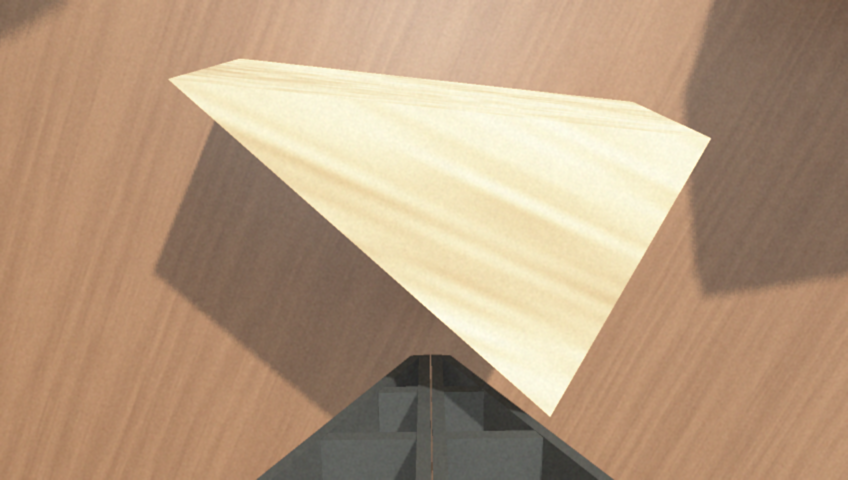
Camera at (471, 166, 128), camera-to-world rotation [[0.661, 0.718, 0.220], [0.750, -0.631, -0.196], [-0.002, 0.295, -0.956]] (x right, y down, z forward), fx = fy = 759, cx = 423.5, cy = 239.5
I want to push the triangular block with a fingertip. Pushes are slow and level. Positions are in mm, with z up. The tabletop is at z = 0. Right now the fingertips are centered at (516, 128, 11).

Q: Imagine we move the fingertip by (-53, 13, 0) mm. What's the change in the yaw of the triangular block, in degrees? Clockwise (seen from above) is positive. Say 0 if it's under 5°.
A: 12

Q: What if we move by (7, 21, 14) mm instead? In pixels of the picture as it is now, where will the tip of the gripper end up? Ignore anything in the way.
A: (569, 357)
